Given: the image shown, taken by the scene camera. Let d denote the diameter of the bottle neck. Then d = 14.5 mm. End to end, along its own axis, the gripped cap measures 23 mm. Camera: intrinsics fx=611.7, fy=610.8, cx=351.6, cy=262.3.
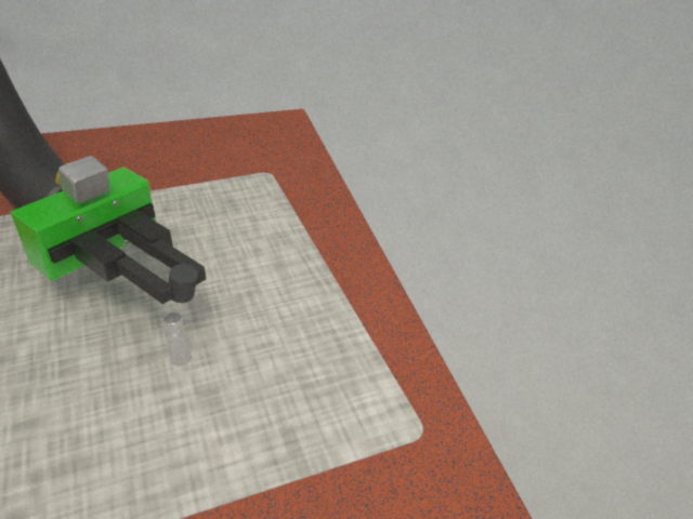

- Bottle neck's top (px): [172, 317]
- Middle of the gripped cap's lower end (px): [180, 293]
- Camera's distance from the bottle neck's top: 50.9 cm
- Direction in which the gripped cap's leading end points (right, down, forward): [-0.29, 0.70, 0.65]
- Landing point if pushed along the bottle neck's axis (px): [183, 308]
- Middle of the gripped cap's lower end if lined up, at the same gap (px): [169, 302]
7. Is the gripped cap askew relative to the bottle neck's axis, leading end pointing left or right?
Left
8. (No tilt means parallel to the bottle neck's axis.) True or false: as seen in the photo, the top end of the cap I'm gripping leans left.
False
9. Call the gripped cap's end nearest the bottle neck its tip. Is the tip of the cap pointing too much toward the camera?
No
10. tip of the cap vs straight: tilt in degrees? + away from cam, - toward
+11°
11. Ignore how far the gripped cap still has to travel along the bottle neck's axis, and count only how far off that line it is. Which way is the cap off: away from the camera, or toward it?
away
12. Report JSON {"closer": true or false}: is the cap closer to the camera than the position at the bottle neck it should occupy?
{"closer": false}
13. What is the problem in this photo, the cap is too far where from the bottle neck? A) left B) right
B
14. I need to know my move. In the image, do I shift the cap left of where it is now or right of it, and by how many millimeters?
Left of it, 10 mm
